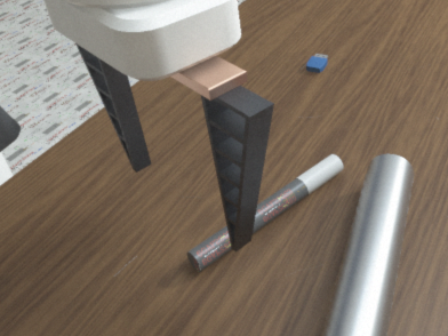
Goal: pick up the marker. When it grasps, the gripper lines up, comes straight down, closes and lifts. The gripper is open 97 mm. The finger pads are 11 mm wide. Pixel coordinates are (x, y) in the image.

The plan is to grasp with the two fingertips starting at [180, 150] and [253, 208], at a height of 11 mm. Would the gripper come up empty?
Yes.
